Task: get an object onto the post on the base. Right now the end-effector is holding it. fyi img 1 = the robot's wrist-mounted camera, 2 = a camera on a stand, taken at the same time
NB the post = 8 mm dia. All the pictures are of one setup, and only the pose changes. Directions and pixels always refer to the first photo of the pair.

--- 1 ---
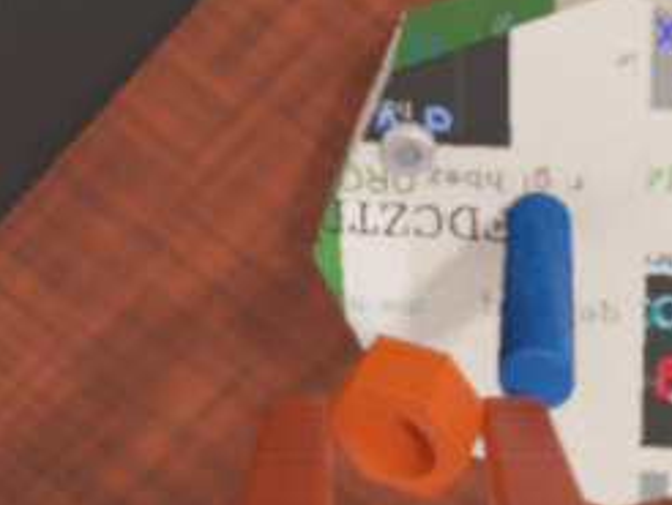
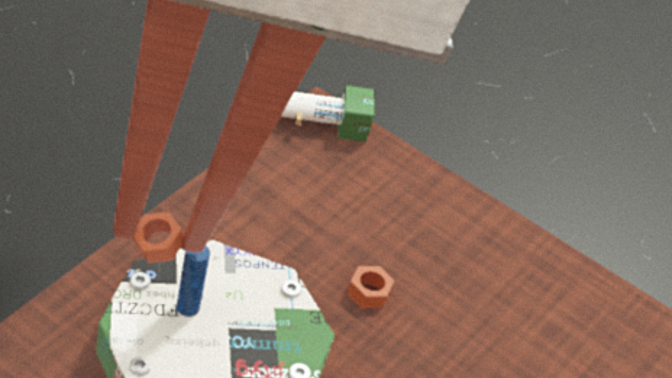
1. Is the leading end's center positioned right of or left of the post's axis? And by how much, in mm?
11.4 mm left
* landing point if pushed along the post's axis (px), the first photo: (421, 372)

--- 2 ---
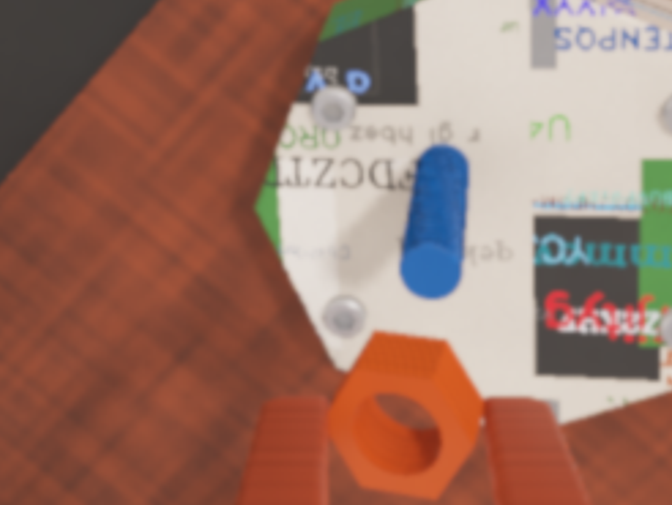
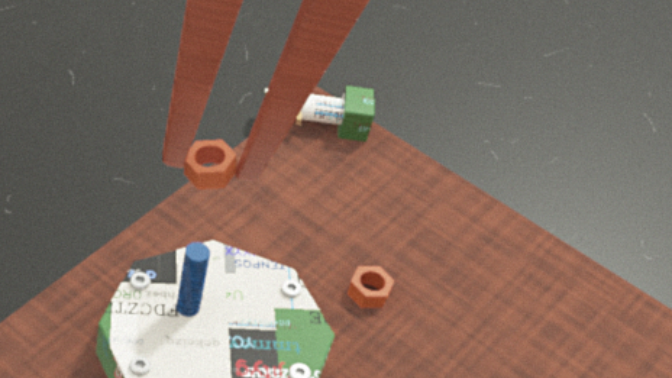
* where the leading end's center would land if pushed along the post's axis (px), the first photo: (432, 239)

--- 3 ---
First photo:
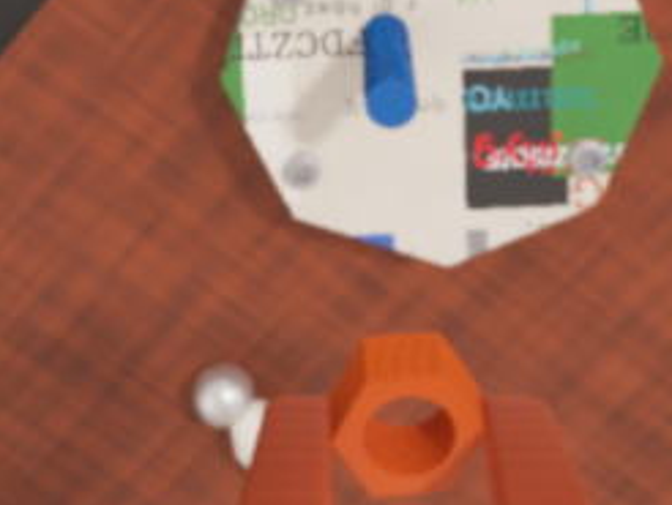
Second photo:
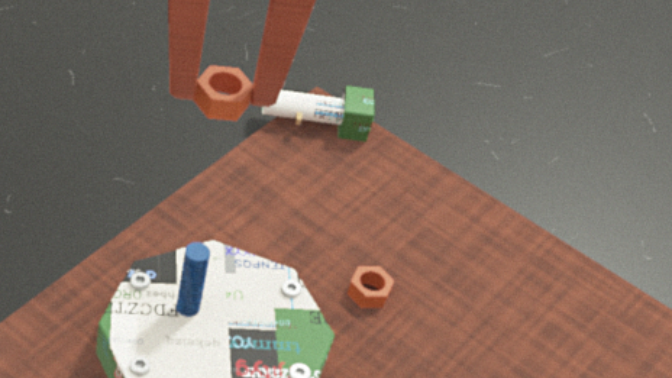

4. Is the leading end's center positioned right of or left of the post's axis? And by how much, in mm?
1.2 mm left
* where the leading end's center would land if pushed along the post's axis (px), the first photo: (384, 116)

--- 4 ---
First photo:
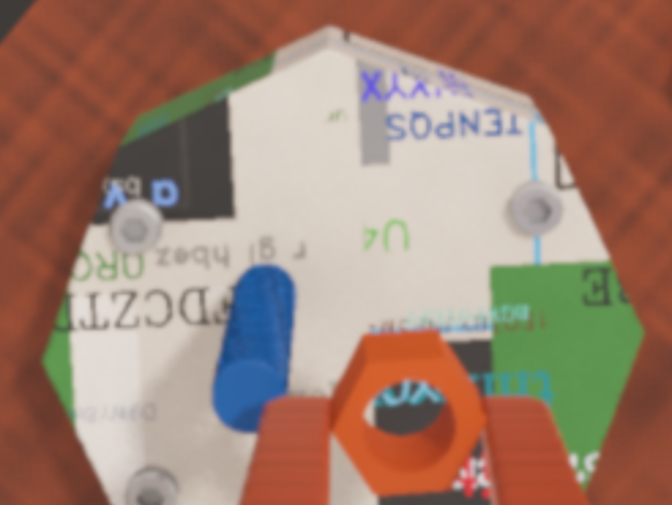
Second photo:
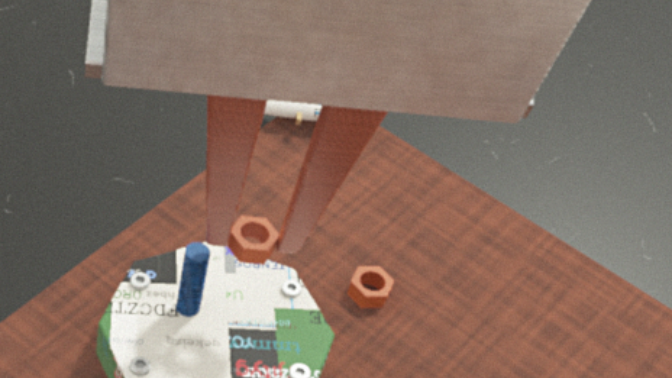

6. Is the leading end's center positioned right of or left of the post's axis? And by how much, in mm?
15.4 mm right
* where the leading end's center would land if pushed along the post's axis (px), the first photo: (401, 384)

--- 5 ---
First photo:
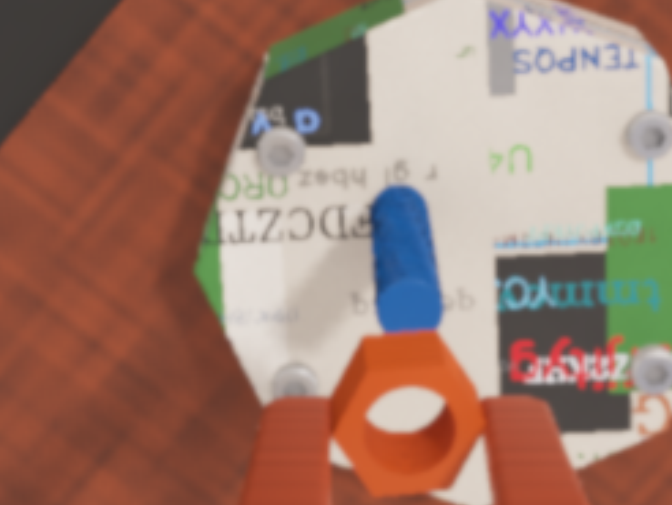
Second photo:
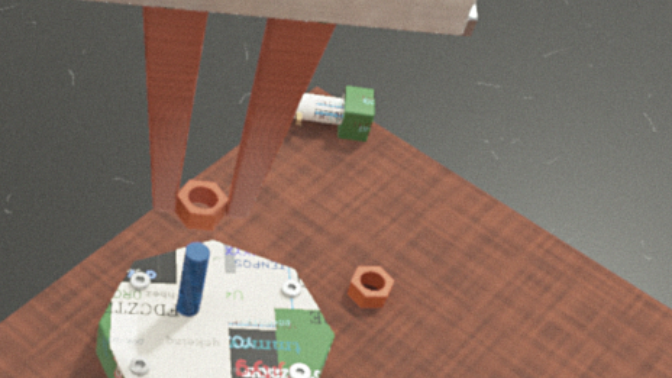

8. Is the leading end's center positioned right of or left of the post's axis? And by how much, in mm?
1.6 mm left
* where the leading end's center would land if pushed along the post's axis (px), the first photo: (395, 310)
